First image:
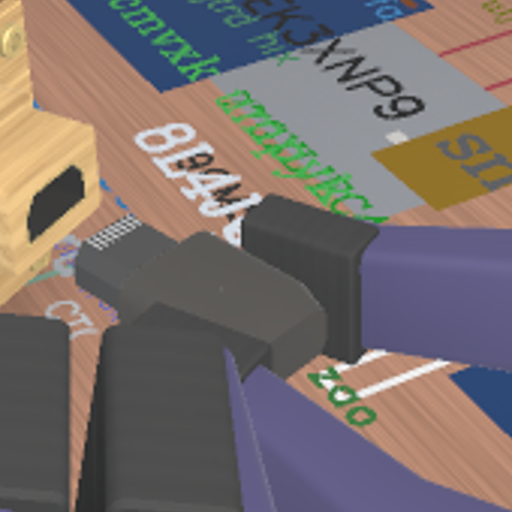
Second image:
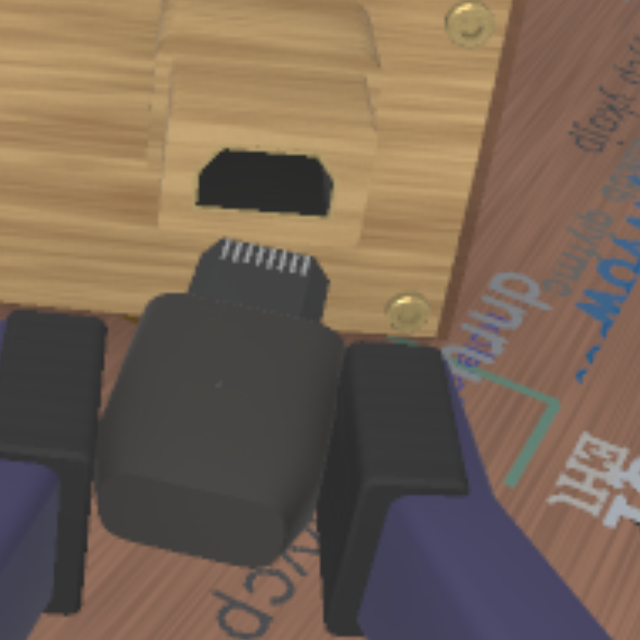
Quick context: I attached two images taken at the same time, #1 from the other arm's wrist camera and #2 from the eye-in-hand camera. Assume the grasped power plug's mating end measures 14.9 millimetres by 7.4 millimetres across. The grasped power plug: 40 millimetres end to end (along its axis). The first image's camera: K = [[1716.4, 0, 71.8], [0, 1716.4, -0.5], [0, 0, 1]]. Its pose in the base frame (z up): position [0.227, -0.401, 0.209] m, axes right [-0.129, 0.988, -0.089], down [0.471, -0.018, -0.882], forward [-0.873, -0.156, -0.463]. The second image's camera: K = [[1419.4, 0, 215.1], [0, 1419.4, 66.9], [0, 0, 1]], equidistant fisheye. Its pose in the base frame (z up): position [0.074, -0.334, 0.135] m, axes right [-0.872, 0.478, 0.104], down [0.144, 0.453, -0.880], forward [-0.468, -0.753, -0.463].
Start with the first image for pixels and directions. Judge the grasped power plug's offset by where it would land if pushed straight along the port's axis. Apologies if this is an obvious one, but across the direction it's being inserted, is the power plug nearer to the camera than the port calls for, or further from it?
further

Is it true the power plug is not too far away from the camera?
No

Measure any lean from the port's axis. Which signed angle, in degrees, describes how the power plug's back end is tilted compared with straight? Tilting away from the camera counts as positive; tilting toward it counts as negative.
-7°

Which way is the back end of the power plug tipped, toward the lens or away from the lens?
Toward the lens

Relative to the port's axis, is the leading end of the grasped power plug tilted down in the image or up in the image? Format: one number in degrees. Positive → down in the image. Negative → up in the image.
-9

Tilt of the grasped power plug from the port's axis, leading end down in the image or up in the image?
Up
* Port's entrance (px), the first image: [55, 200]
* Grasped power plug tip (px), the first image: [105, 245]
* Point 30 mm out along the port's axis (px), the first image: [208, 252]
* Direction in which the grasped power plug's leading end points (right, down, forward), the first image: [-0.68, -0.31, 0.67]
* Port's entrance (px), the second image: [266, 182]
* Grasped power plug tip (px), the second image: [264, 271]
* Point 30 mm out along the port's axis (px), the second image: [275, 344]
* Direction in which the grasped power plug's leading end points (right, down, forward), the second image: [0.20, -0.46, 0.86]
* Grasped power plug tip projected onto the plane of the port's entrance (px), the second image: [262, 224]
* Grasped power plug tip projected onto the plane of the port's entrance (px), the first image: [59, 228]

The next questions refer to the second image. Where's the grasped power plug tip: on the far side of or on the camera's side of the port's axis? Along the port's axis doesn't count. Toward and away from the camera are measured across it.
Far side
